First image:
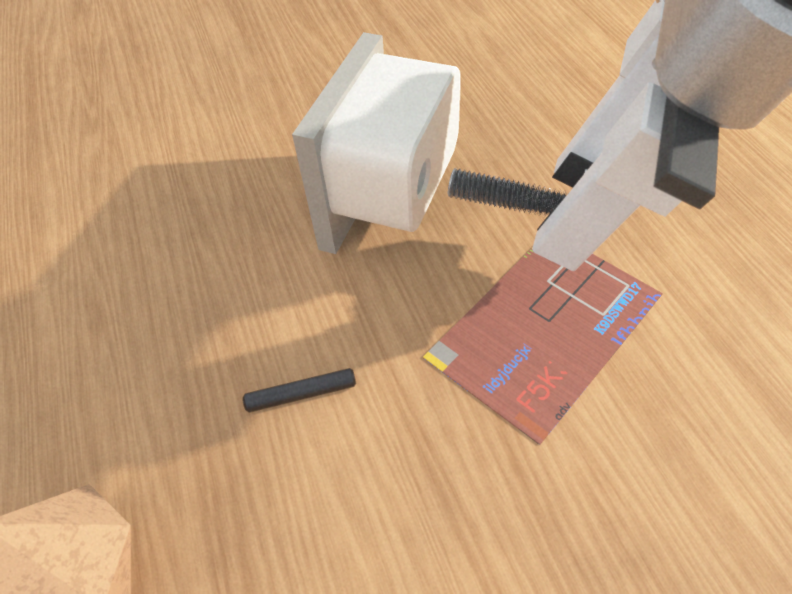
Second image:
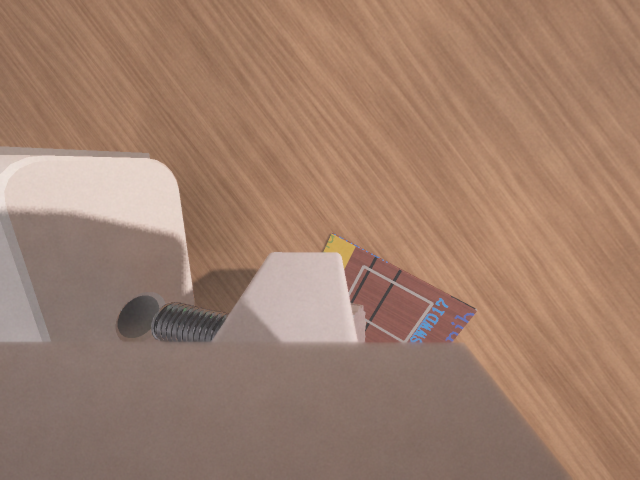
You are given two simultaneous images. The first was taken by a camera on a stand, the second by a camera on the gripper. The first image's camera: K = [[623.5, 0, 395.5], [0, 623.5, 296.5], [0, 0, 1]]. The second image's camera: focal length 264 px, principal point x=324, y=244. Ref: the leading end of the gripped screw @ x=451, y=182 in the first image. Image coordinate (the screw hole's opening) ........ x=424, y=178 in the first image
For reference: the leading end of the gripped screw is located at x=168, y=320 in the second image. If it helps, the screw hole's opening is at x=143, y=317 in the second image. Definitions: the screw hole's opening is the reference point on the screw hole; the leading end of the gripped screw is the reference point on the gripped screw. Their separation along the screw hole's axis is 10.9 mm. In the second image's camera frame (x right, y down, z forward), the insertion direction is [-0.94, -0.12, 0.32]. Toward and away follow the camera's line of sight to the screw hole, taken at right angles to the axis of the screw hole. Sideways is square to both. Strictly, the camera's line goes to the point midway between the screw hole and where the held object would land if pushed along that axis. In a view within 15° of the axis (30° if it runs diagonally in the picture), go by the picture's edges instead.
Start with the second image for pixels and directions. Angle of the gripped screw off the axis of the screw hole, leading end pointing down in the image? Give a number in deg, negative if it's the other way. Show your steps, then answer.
Leading end at x=168, y=320
10 mm back along its center line: x=193, y=327
If it were straight, that would be at x=193, y=328
The difference has a component of 0.9 px up in the image
At about 3.77 px/mm, that's 0.9 / 3.77 = 0.2 mm
Its rear end leans asin(0.2 / 10) = 1° that way, so its leading end points down in the image
=> 1
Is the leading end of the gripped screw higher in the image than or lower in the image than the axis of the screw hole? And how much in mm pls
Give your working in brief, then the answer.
Leading end at x=168, y=320, screw hole at x=143, y=317
Gap along the axis ≈ 10.9 mm
Pushed straight in, it lands at x=142, y=313
Its miss has a component of 3.5 px up in the image
Scale that way ≈ 3.52 px/mm
Offset = 3.5 / 3.52 = 1.0 mm
=> 1.0 mm higher
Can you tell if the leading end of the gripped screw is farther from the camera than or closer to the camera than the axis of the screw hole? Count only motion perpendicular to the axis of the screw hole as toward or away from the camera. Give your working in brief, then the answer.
The second image: leading end at x=168, y=320, screw hole at x=143, y=317
The first image: leading end at x=451, y=182, screw hole at x=424, y=178
Let g be the gap along the axis, d the offset away from the second image's camera, and s the offset downward in the second image
s ≈ -1.0 mm
In the second image it looks 6.5 mm out along the axis: 0.66 g + 0.75 d + 0.01 s = 6.5
In the first image it looks 10.8 mm out along the axis: 0.97 g - 0.24 s = 10.8
Solving: g = 10.9 mm, d = -0.9 mm
=> Closer
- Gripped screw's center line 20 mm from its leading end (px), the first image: x=502, y=192
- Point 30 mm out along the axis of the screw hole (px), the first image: x=498, y=195
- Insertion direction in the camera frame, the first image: [-0.94, -0.25, 0.24]
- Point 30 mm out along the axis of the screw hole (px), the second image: x=219, y=339
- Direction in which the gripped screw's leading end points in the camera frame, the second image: [-0.94, -0.09, 0.32]
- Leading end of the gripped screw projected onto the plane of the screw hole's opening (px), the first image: x=425, y=176
